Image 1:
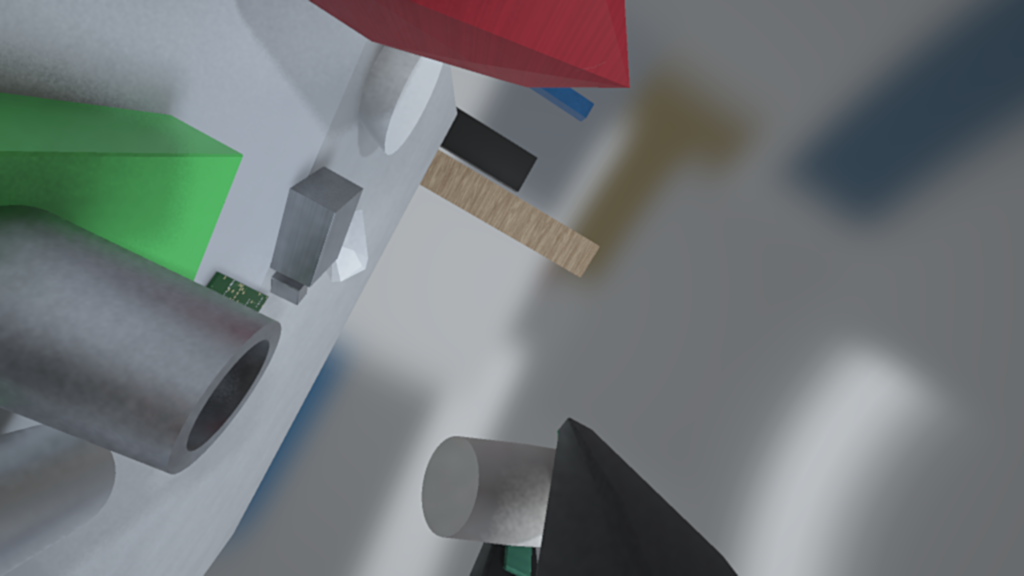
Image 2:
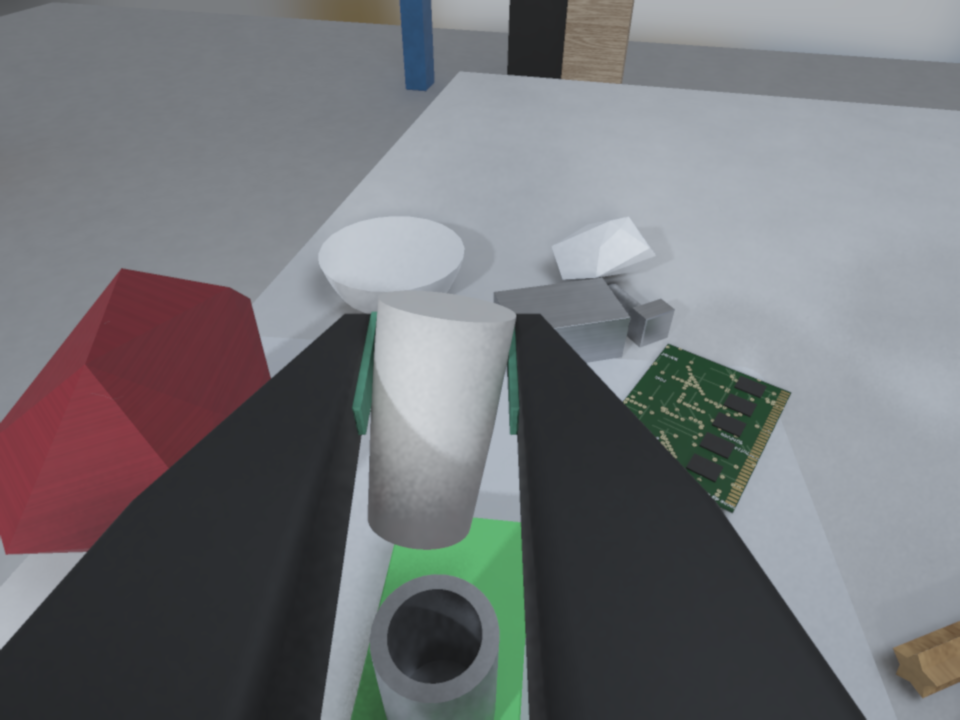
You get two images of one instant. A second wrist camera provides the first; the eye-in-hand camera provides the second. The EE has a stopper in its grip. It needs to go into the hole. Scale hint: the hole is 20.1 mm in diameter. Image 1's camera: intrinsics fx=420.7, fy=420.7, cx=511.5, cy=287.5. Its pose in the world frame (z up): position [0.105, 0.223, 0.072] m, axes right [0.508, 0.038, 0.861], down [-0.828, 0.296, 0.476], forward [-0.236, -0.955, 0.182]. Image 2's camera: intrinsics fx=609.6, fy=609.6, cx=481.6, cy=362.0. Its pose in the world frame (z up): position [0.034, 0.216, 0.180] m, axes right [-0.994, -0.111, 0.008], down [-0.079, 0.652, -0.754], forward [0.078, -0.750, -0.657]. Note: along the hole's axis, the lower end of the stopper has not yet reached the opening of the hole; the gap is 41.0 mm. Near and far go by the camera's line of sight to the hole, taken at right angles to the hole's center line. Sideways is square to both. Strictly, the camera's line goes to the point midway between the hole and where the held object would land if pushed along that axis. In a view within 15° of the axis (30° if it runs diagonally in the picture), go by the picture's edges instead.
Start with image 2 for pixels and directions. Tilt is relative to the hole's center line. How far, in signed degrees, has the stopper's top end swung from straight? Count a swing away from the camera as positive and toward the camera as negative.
+24°
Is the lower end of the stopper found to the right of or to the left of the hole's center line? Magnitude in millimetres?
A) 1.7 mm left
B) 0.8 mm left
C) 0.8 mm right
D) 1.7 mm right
B
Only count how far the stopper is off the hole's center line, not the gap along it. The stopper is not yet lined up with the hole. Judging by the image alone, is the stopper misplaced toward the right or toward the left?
Toward the left
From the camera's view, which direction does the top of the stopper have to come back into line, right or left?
Left
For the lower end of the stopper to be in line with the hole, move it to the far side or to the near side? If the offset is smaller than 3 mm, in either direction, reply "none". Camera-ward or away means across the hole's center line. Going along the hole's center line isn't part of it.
none
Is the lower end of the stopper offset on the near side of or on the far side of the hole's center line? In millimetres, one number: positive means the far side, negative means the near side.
0.1
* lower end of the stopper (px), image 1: (448, 483)
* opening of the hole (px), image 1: (232, 392)
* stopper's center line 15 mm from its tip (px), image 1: (506, 490)
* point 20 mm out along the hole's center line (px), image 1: (342, 440)
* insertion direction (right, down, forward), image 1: [-0.86, -0.48, -0.18]
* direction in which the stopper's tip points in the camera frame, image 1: [-0.71, -0.37, -0.60]
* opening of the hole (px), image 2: (434, 633)
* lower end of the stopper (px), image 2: (419, 519)
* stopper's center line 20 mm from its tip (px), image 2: (434, 407)
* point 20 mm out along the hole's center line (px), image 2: (430, 584)
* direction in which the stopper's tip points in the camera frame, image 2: [-0.14, 0.95, 0.27]
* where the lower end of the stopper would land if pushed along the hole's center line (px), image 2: (431, 633)
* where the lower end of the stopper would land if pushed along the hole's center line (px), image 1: (233, 389)
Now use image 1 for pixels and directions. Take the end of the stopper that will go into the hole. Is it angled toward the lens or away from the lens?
Toward the lens
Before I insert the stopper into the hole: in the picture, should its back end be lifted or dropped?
Dropped
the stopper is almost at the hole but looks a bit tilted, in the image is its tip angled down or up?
its tip is angled down.
